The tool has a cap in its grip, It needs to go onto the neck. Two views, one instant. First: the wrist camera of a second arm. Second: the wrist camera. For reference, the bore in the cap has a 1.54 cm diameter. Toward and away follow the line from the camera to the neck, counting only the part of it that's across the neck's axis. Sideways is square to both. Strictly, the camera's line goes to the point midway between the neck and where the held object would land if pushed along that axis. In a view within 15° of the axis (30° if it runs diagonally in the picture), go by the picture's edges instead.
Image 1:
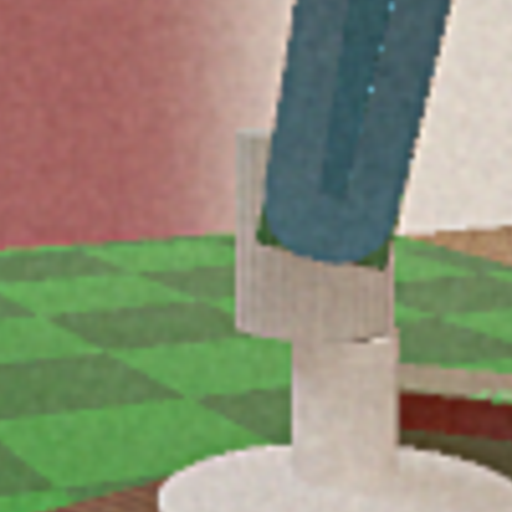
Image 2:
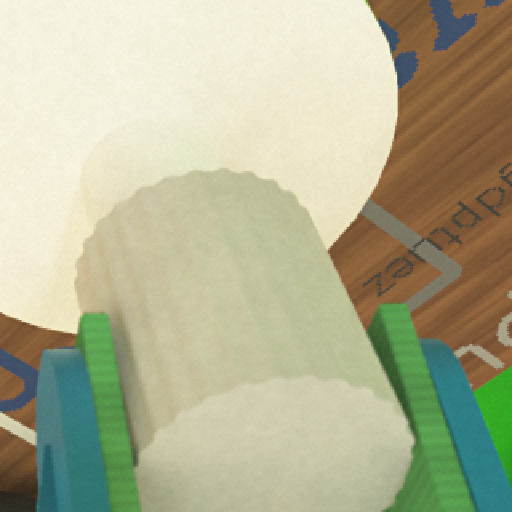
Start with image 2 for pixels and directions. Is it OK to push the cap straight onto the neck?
Not yet. Move the cap 1.3 mm to the left and 3.8 mm further from the camera. Then push it straight on.
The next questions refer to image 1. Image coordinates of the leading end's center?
[313, 325]
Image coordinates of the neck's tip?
[345, 329]
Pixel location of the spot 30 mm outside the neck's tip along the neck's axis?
[348, 94]
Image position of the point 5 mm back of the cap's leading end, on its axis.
[314, 286]
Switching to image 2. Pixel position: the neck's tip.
[187, 299]
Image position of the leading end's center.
[193, 266]
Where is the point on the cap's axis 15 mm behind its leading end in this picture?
[236, 386]
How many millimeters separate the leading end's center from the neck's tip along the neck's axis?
0.4 mm
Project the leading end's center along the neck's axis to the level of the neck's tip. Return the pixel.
[192, 263]
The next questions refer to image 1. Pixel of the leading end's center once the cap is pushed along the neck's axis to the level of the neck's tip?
[313, 328]
